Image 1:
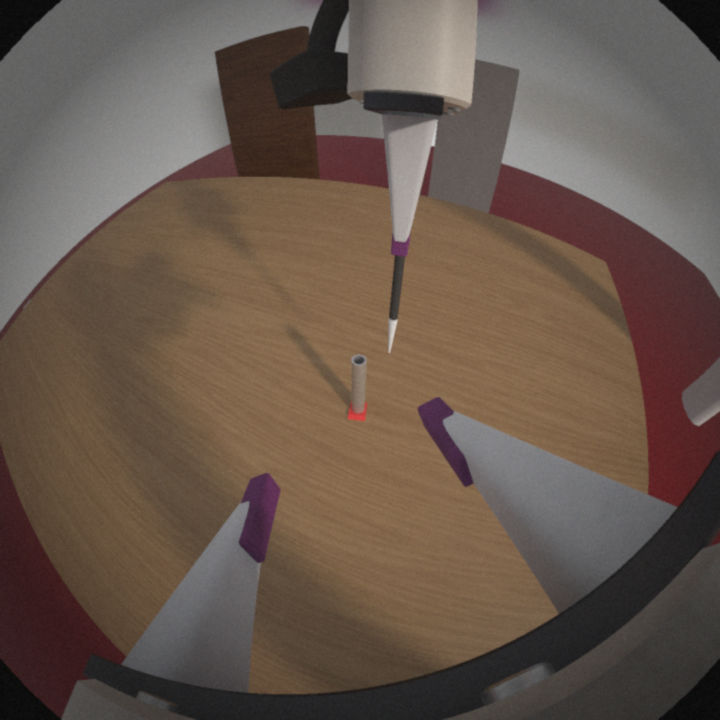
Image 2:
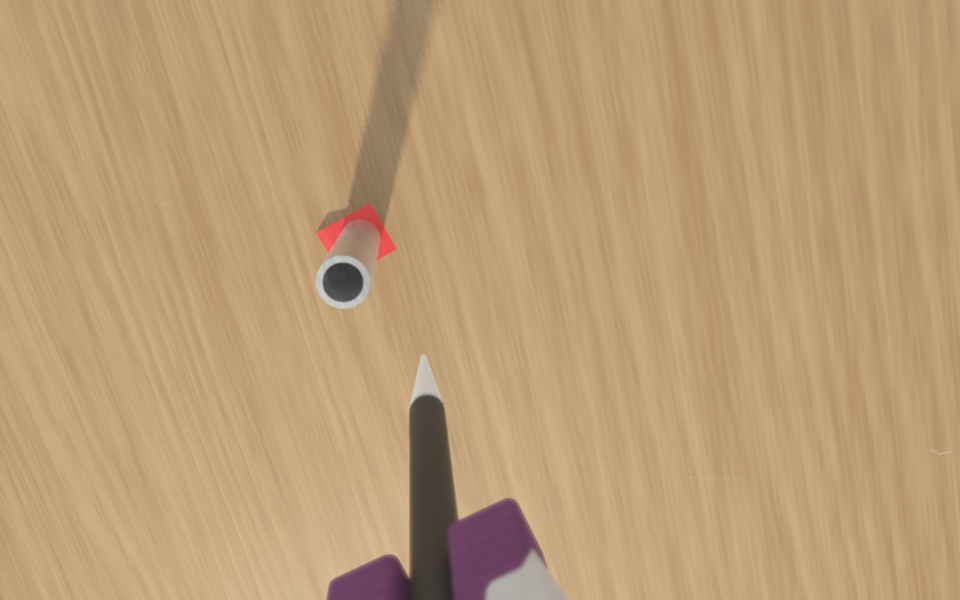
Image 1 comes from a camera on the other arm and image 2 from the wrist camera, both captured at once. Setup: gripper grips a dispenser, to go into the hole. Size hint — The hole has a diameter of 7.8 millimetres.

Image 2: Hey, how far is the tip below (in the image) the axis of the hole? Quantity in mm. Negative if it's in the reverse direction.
+14.1
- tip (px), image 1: (389, 352)
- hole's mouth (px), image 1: (359, 360)
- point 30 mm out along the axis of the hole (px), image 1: (359, 325)
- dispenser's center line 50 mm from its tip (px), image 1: (396, 289)
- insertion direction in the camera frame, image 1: [-0.02, 0.69, 0.72]
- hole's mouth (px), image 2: (343, 282)
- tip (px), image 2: (423, 357)
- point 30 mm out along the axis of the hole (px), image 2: (327, 319)
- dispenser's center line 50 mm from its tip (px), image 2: (430, 464)
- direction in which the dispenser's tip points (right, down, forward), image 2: [-0.09, -0.22, 0.97]
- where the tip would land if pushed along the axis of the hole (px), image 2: (423, 351)
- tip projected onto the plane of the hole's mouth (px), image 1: (388, 356)
